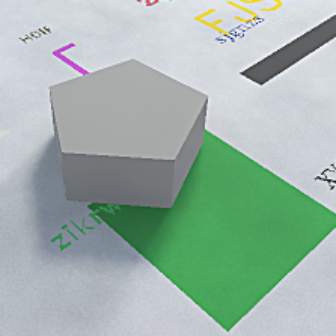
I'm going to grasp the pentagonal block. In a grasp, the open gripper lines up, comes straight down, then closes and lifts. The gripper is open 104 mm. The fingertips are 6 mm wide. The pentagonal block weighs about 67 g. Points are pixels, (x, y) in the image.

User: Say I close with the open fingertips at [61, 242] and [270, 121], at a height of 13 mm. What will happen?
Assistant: It slips out as the fingers close.
